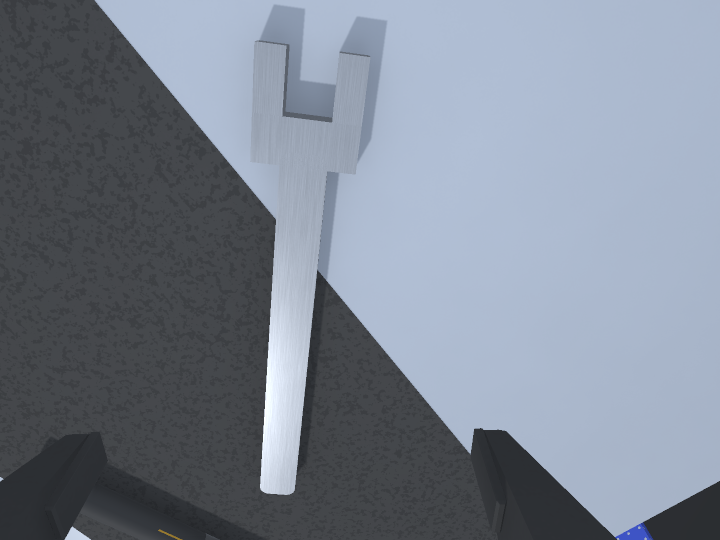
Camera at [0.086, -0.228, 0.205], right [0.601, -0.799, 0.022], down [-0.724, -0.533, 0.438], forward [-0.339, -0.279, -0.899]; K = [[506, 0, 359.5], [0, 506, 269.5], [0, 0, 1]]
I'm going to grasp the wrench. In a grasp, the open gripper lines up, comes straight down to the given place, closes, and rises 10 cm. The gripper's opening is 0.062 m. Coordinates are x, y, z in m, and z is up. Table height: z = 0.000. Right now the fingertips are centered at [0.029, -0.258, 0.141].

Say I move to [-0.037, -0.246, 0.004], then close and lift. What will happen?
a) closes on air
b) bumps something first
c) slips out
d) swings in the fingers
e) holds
b

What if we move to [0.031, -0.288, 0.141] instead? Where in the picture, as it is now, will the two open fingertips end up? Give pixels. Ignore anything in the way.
[262, 508] and [597, 503]
